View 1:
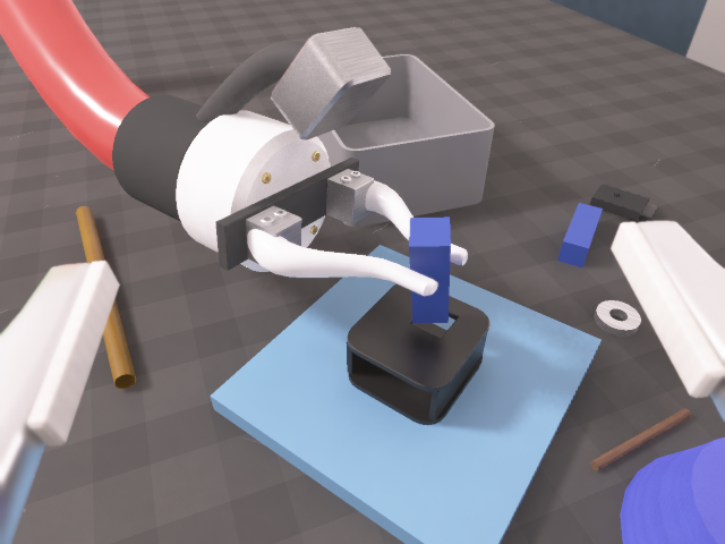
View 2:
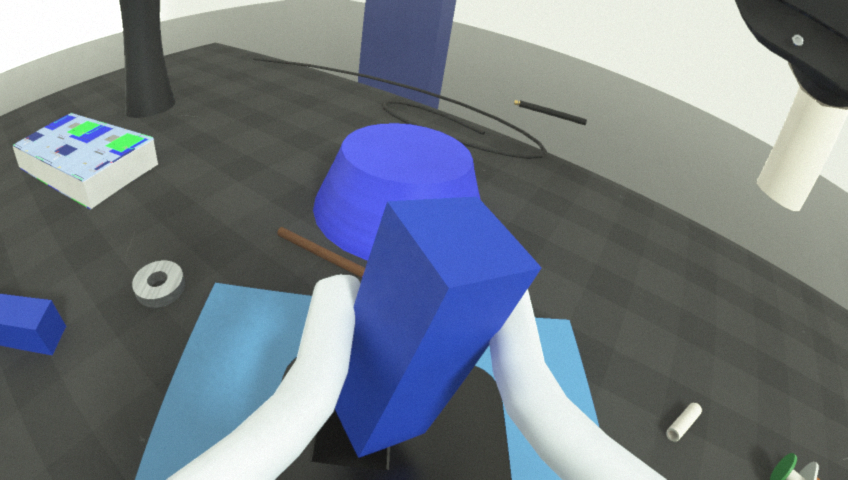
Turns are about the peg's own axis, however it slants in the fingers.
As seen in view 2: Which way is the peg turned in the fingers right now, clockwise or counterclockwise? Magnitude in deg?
Counterclockwise, 30°
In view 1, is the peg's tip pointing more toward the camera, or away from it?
Away
